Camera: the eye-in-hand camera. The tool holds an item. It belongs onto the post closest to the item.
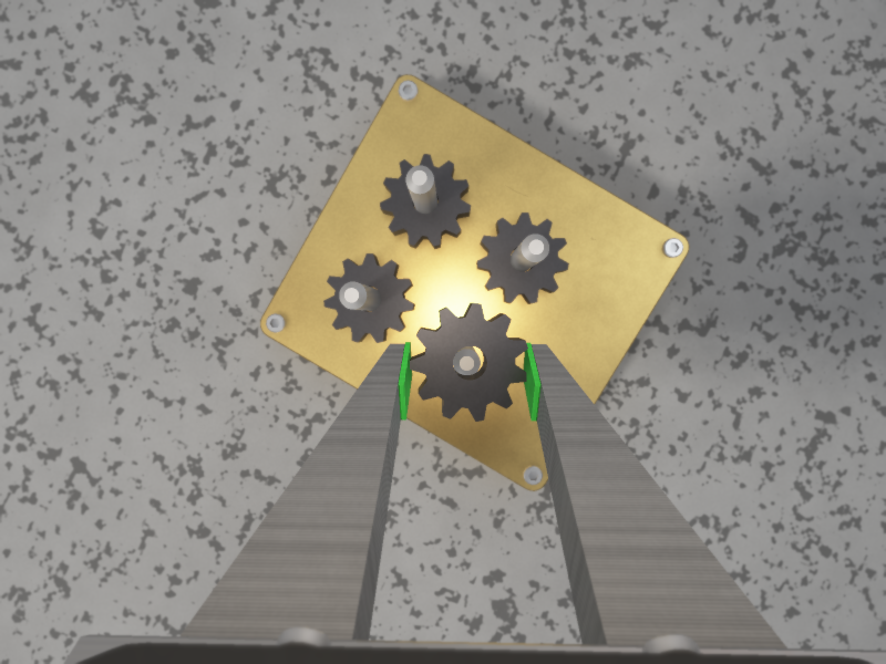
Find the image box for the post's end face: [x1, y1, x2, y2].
[459, 356, 474, 370]
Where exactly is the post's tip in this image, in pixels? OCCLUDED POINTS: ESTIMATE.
(466, 363)
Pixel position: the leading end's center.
(467, 359)
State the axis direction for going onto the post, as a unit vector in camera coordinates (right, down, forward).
[0.03, -0.05, 1.00]
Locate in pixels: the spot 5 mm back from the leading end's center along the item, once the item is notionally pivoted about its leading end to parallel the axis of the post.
(467, 361)
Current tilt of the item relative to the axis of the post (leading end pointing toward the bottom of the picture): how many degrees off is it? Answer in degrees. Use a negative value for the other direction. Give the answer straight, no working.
-2
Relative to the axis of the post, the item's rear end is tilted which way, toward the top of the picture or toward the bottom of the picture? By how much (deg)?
Down, 2 degrees
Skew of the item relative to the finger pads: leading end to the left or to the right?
Left
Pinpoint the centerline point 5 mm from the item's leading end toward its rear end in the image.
(469, 361)
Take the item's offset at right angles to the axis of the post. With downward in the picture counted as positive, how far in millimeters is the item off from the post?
-1.6 mm
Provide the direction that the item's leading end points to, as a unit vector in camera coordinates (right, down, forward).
[-0.04, -0.09, 0.99]
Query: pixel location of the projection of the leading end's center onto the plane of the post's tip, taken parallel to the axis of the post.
(466, 357)
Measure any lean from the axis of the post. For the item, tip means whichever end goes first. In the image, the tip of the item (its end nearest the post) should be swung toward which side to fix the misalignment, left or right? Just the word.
right
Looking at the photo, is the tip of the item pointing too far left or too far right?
It's pointing too far left.
